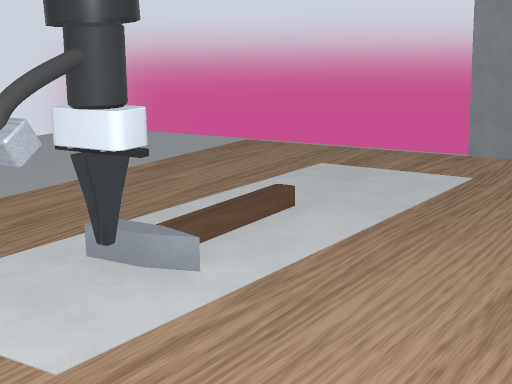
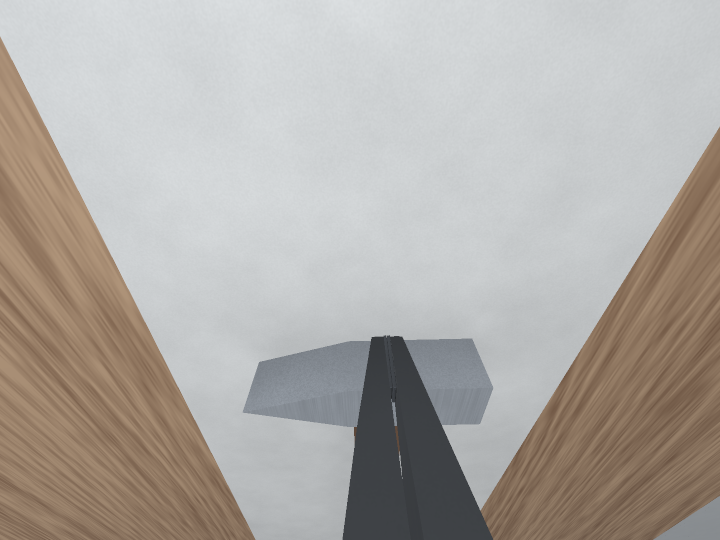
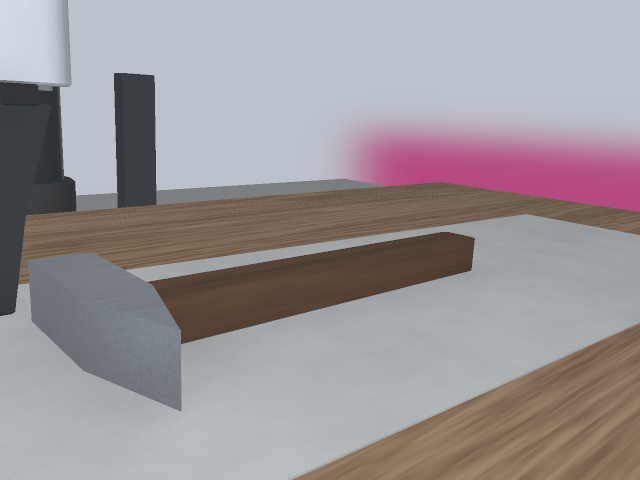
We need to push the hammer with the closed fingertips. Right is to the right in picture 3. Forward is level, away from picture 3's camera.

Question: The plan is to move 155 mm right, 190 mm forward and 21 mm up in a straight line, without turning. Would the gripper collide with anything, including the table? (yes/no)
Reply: yes
